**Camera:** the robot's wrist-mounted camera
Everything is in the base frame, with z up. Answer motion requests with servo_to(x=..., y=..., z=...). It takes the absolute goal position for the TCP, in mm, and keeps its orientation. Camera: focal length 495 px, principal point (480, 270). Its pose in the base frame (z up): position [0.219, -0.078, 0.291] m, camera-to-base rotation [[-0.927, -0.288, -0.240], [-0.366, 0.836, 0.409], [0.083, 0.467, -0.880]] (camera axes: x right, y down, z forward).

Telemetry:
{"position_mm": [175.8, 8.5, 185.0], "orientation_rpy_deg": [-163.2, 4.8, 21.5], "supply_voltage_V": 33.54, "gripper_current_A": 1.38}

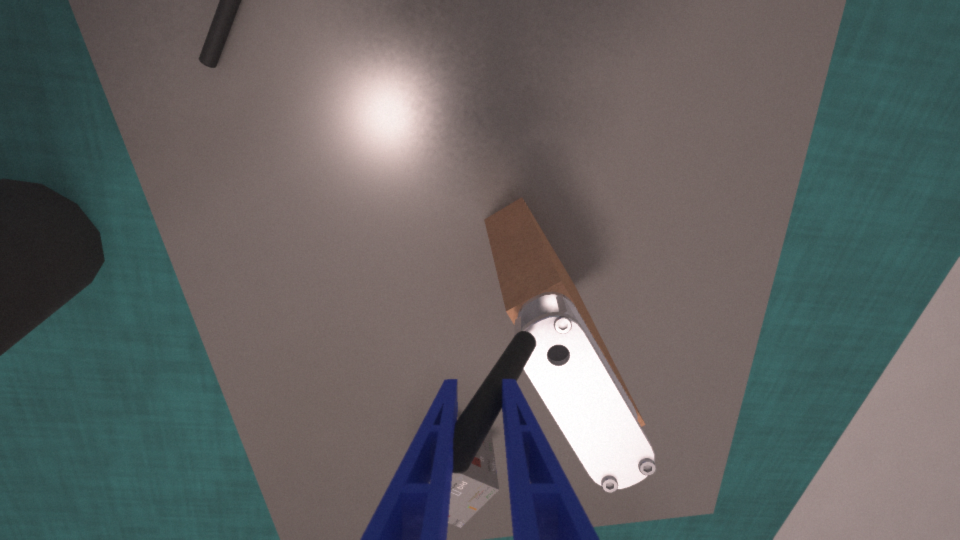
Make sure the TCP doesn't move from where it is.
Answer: servo_to(x=175.8, y=8.5, z=185.0)
